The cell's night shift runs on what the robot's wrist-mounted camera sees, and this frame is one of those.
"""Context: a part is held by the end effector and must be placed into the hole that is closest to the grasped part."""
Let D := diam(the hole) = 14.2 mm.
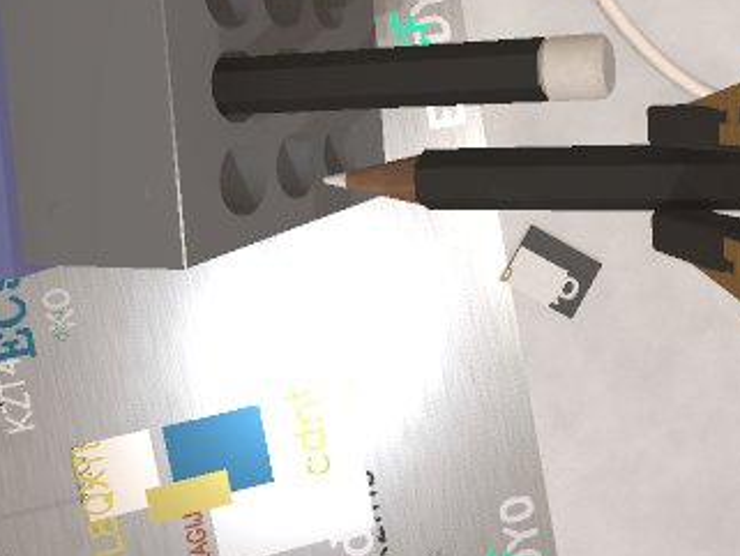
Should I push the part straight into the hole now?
Yes. It's lined up and straight, so slide it straight in.
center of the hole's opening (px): x=244, y=178
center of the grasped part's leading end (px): x=325, y=180
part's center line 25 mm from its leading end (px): x=451, y=179
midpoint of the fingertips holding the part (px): x=673, y=176
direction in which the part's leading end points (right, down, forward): [-0.94, 0.04, 0.34]
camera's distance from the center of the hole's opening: 17.4 cm
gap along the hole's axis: 18 mm
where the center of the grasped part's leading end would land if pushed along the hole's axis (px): x=244, y=180
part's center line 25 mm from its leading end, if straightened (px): x=451, y=178
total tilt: 0.1°
